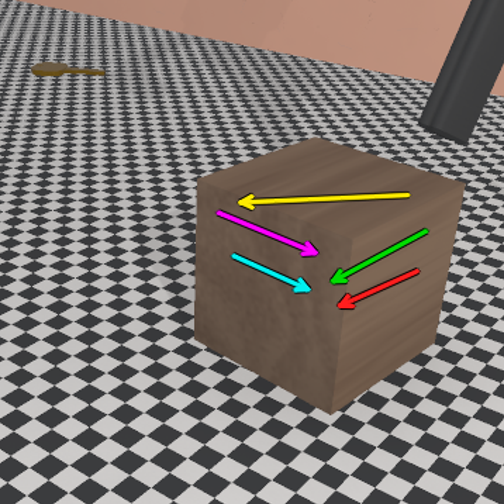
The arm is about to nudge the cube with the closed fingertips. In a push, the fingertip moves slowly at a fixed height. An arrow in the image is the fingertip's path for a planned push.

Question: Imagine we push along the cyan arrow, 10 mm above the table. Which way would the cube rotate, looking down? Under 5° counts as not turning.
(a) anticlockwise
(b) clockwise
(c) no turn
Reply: b
